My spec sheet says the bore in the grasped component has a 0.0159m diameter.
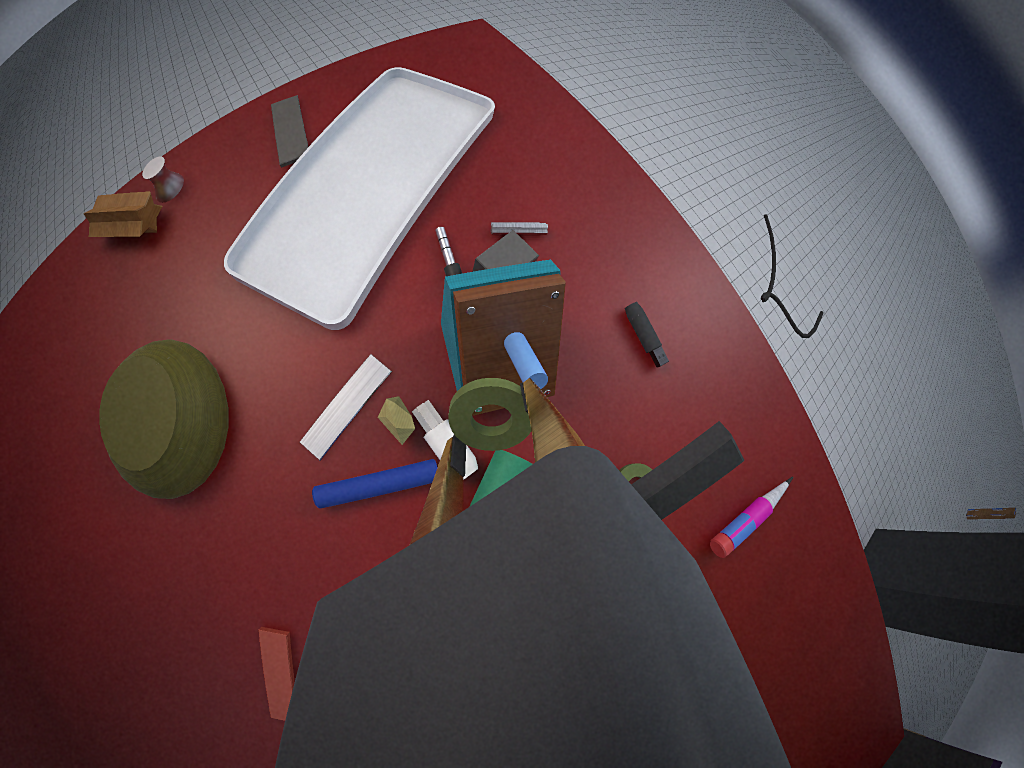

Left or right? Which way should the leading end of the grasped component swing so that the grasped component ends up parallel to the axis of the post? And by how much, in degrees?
13° left
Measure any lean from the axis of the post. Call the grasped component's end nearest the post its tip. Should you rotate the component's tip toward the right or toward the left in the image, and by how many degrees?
Toward the left, 13°
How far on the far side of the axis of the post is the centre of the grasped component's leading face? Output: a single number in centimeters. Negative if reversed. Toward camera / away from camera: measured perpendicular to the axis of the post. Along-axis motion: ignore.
-1.16
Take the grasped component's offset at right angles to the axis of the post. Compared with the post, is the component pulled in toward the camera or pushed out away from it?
Pulled in
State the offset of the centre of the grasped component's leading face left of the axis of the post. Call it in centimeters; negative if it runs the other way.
2.16
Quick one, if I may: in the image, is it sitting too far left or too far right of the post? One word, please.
left
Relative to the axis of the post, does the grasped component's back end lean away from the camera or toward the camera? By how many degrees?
13° toward
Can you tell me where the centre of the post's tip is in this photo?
(536, 382)
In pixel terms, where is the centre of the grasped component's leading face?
(491, 411)
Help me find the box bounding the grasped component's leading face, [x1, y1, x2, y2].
[449, 377, 533, 441]
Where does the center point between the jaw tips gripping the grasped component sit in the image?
(492, 414)
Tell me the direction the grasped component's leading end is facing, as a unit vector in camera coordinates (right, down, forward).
[-0.04, -0.60, 0.80]
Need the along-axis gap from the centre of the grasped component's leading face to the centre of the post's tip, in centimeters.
1.39
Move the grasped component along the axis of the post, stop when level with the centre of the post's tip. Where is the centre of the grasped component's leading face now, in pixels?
(481, 387)
